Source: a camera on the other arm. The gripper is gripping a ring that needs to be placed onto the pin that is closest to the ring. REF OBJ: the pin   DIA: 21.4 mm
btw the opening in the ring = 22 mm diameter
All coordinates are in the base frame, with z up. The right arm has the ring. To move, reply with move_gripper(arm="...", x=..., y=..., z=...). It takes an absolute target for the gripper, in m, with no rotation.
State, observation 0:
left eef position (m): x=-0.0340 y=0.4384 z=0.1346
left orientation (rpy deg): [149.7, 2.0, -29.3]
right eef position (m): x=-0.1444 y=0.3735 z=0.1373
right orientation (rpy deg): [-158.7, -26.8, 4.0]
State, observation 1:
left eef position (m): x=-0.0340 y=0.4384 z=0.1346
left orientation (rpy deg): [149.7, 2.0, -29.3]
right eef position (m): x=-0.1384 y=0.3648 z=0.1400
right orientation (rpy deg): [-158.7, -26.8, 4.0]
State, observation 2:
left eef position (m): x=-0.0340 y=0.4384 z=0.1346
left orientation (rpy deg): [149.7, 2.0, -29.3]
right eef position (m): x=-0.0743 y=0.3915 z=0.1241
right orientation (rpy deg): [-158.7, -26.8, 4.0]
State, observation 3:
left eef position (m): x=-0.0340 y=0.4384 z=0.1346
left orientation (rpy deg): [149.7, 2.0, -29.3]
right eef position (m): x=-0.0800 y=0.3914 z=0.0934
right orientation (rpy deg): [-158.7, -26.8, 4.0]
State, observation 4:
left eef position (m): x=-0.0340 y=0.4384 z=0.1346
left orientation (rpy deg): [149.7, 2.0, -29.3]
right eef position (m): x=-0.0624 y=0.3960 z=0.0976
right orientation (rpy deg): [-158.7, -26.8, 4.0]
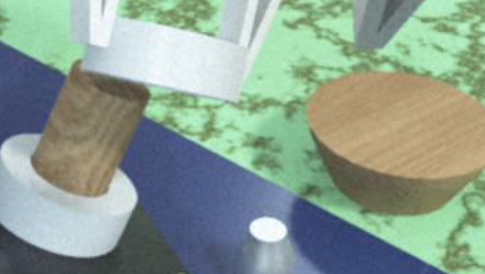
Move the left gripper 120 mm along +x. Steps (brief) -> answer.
Now at x=-0.0340 y=0.4384 z=0.1346
Move by x=0.1200 y=0.0000 z=0.0000
x: -0.0340 + 0.1200 = 0.0860
y: 0.4384 + 0.0000 = 0.4384
z: 0.1346 + 0.0000 = 0.1346
=> move_gripper(arm="left", x=0.0860, y=0.4384, z=0.1346)
